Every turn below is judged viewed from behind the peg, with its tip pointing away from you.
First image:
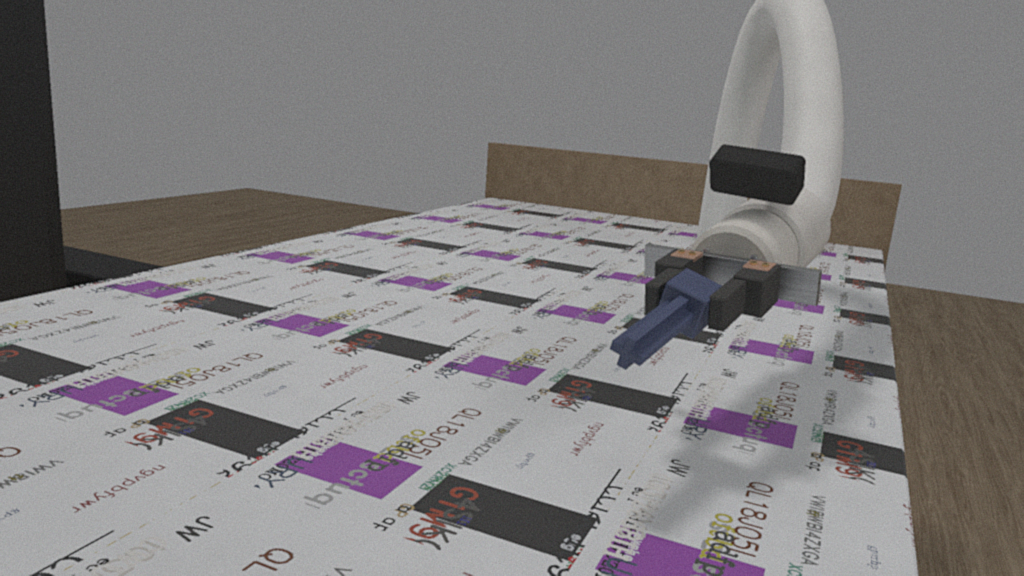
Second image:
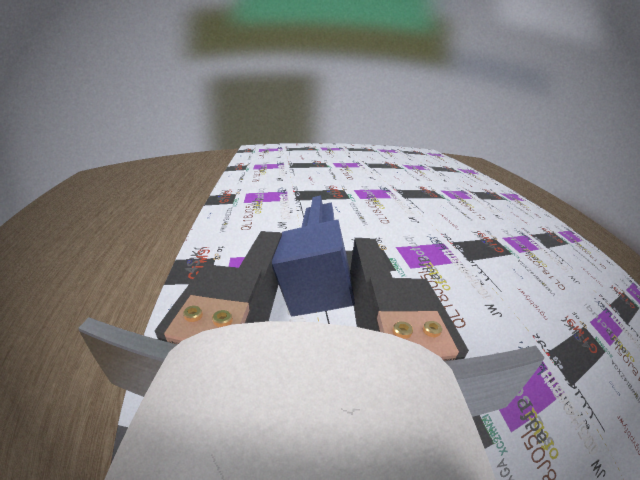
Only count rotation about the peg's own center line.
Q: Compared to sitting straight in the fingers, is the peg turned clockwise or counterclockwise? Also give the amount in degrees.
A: 17° counterclockwise
